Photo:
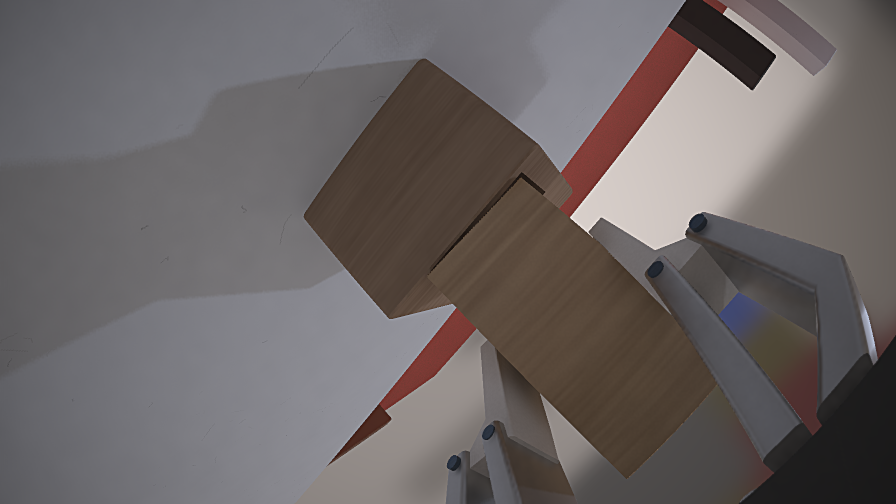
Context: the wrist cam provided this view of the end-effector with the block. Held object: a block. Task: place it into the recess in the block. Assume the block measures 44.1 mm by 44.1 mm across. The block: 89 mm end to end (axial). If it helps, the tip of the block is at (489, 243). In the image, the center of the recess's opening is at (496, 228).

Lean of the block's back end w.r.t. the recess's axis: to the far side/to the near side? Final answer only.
Near side
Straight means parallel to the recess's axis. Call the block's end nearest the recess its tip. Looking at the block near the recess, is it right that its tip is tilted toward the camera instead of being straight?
No
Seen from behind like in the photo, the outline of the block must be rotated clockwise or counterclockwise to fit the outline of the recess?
counterclockwise
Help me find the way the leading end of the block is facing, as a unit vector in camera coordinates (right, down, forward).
[-0.66, -0.65, 0.39]
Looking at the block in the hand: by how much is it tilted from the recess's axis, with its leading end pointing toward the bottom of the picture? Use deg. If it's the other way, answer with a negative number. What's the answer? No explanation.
1
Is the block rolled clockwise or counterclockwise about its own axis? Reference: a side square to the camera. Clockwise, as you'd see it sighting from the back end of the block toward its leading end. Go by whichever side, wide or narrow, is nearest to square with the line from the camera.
Clockwise
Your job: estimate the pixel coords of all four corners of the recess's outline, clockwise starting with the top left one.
(521, 171), (545, 191), (477, 269), (434, 273)
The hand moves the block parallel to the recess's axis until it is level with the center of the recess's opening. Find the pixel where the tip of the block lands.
(482, 237)
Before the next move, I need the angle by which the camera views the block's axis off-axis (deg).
70°
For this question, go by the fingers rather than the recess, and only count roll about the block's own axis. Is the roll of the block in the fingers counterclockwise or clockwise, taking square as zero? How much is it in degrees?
Clockwise, 12°
